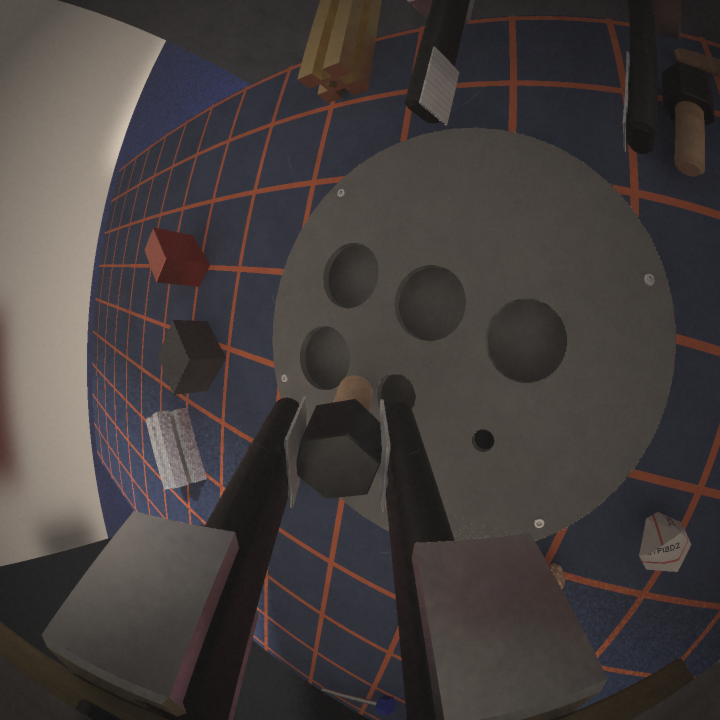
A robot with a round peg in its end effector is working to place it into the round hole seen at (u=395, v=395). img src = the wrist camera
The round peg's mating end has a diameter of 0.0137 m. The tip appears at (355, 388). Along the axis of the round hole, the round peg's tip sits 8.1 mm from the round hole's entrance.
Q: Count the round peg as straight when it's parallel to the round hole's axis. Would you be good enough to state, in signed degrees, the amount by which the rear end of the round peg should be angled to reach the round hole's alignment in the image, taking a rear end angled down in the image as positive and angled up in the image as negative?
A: -25.0°

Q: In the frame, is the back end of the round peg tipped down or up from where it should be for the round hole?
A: down

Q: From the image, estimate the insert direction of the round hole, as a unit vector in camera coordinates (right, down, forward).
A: [0.53, -0.04, 0.85]

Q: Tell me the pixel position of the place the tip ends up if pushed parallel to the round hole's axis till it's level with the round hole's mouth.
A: (366, 386)

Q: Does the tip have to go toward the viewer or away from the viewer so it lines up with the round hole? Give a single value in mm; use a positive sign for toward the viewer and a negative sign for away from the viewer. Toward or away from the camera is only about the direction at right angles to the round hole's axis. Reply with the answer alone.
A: +12.4

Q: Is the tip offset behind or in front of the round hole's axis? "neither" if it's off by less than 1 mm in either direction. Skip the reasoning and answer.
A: behind

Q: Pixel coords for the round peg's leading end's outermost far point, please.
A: (345, 392)

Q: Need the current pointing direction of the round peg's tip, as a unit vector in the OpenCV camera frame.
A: [0.09, -0.36, 0.93]

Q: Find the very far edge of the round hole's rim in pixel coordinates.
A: (377, 399)

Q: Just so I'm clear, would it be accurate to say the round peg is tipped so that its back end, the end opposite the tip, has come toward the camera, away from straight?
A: Yes

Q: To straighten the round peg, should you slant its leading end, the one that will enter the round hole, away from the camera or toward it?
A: toward
